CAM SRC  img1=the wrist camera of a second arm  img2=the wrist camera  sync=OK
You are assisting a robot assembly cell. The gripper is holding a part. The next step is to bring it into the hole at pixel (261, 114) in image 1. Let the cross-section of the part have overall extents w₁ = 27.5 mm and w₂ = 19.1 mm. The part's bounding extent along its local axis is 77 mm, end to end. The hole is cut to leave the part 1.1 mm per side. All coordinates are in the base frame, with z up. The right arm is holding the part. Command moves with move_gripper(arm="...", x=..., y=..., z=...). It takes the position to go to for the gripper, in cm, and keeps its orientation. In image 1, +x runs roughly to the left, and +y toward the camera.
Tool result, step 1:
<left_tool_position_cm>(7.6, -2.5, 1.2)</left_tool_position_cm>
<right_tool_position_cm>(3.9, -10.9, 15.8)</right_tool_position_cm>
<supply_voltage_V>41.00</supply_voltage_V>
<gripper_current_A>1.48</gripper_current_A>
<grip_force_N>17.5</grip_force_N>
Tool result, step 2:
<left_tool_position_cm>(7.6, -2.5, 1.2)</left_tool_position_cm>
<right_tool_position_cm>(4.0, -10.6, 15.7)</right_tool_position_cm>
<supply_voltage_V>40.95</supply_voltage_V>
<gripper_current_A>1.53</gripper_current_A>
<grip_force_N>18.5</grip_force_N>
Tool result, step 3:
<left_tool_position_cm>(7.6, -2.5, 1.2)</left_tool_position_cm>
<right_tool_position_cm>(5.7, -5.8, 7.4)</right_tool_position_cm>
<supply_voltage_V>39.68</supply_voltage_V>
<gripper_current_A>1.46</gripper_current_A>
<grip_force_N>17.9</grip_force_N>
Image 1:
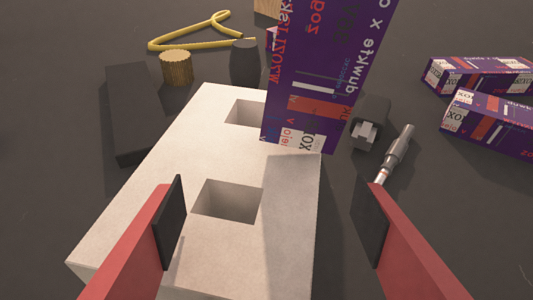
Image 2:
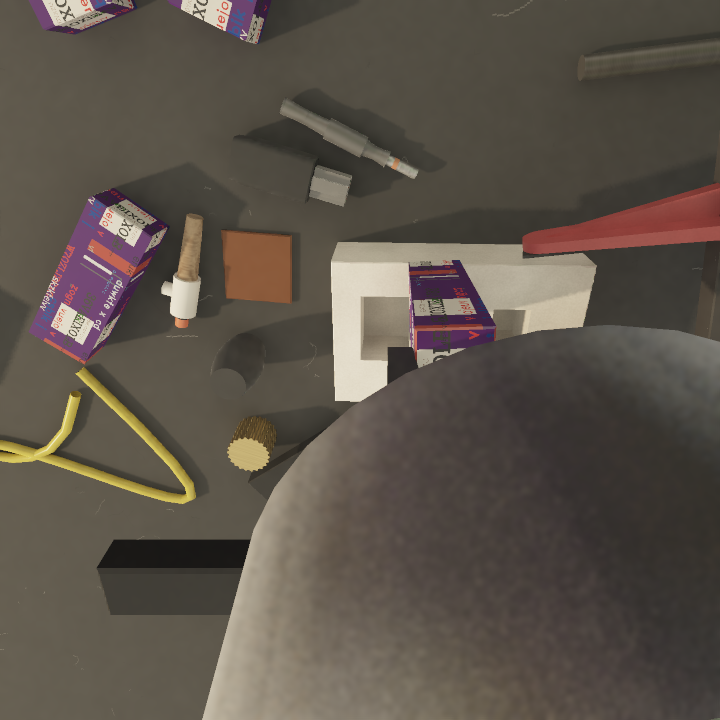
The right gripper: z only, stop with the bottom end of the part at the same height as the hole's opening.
move_gripper(arm="right", x=5.7, y=-5.8, z=6.7)

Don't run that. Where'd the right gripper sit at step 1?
(3.9, -10.9, 15.8)

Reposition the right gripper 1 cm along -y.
move_gripper(arm="right", x=5.7, y=-6.8, z=7.4)
